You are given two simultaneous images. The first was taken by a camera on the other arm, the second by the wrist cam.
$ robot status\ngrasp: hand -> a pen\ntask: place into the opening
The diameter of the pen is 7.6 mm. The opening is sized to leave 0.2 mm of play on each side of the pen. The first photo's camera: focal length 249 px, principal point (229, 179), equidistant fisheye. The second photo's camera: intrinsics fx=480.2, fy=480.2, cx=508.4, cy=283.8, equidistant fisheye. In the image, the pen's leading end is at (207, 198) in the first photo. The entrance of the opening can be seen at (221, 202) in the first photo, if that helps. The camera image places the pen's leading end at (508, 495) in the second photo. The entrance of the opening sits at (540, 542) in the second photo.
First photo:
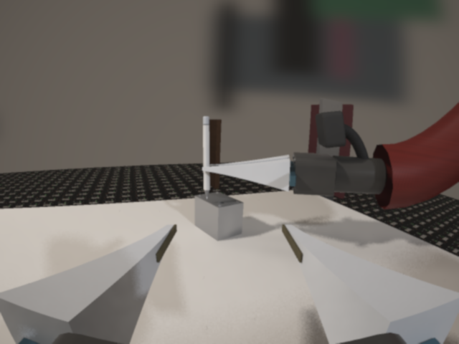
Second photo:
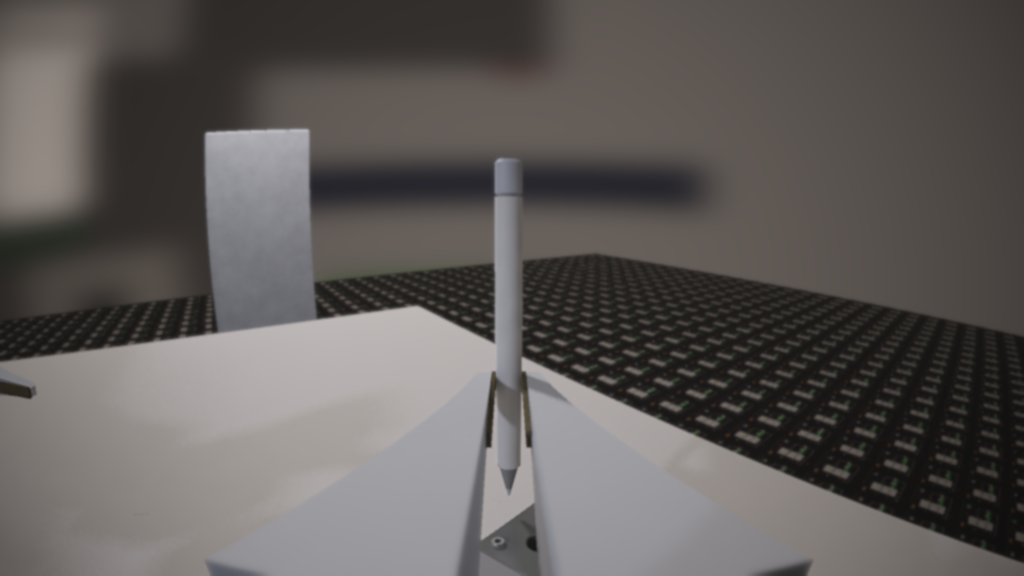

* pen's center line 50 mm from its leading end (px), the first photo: (206, 159)
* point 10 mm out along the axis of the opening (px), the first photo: (221, 195)
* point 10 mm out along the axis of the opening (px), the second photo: (541, 517)
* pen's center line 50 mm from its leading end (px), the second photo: (508, 348)
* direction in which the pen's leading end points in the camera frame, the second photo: [0.00, 0.99, 0.16]
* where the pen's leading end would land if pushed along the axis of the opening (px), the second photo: (508, 509)
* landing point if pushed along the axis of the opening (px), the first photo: (206, 203)

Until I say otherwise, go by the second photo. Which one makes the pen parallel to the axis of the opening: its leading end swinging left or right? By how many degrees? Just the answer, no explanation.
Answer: 0 degrees

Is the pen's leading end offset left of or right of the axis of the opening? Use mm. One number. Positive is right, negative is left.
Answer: -10

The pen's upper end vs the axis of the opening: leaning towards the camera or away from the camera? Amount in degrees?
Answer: away, 2 degrees

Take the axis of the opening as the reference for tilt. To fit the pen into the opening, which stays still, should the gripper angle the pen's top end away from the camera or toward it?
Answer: Angle the top end 2 degrees toward the camera.

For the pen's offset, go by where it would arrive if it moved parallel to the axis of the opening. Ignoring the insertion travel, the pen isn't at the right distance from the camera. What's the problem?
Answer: It's too far from the camera.
